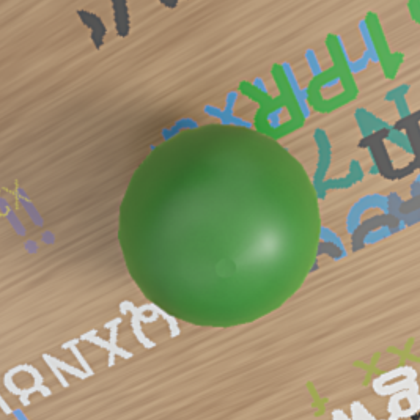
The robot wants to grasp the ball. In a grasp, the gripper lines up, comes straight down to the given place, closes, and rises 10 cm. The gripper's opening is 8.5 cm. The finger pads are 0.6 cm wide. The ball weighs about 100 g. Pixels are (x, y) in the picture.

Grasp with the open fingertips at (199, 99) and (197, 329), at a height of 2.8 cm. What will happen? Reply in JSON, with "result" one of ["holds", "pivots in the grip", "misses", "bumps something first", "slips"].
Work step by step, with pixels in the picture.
Way in: clear.
The fingers overlap it by 4.1 cm from their tips.
Width at the pads: 6.7 cm
Once gripped, the pads press on it about 10° from head-on.
Weight: about 100 g
Center of mass: (218, 228), 0.7 cm horizontally from the middle of where it's gripped
The pads can hold that.
Answer: {"result": "holds"}
